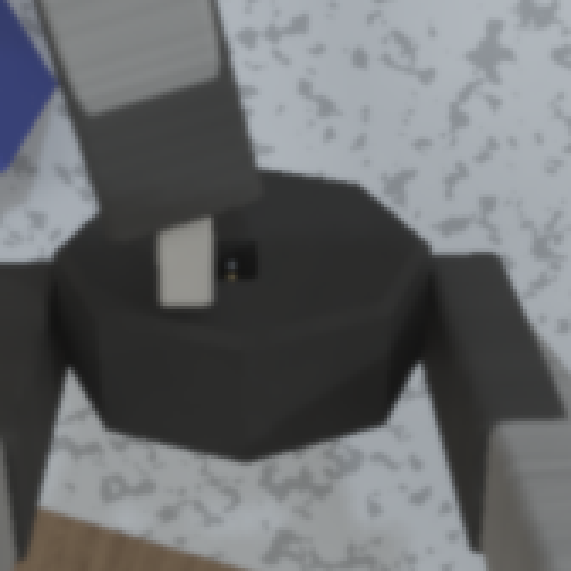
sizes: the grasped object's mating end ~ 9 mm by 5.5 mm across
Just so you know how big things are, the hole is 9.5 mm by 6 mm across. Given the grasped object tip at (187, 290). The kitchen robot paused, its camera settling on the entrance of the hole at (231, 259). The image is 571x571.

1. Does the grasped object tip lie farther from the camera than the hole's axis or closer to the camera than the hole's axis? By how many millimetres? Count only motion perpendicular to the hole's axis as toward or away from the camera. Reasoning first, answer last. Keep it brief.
Leading end at (187, 290), hole at (231, 259)
Gap along the axis ≈ 0.7 mm
Pushed straight in, it lands at (187, 296)
Its miss has a component of 34.8 px closer to the camera
Scale that way ≈ 4.35 px/mm
Offset = 34.8 / 4.35 = 8.0 mm
So: 8.0 mm closer
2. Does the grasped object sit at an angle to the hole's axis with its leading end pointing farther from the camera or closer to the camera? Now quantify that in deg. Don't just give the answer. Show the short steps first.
If it were straight, the grasped object would be seen about 60° from end-on
It's seen about 68° from end-on
Its rear end leans 68 - 60 = 8° farther from the camera, so its leading end points closer to the camera
So: 8 degrees closer
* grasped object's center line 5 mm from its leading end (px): (185, 247)
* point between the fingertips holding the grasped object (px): (163, 154)
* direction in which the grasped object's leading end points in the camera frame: [0.02, 0.94, 0.35]
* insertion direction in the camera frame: [0.01, 0.88, 0.47]
